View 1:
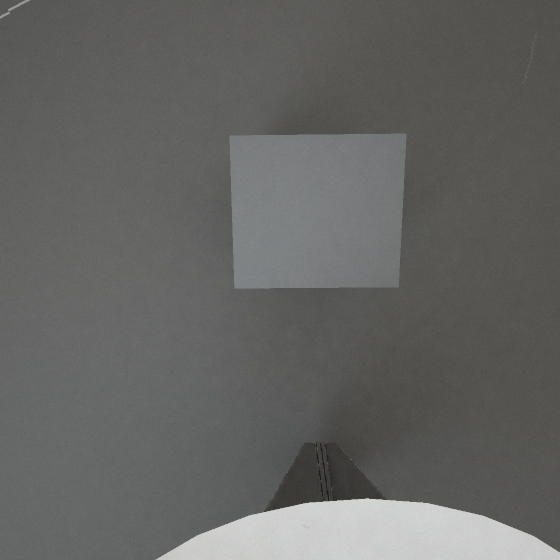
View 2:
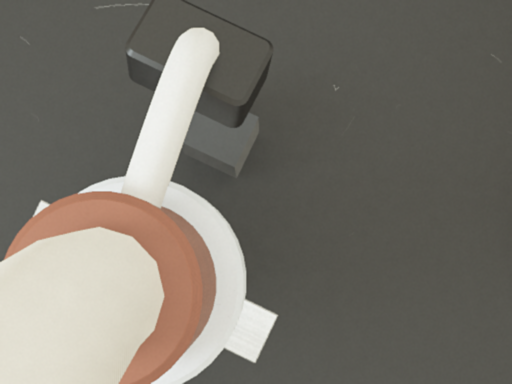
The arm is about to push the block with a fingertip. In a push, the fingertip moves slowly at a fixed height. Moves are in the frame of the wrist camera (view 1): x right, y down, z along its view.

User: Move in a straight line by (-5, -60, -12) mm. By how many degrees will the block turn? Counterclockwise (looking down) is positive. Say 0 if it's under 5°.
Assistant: 0

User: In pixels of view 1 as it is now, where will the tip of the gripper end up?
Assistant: (304, 247)
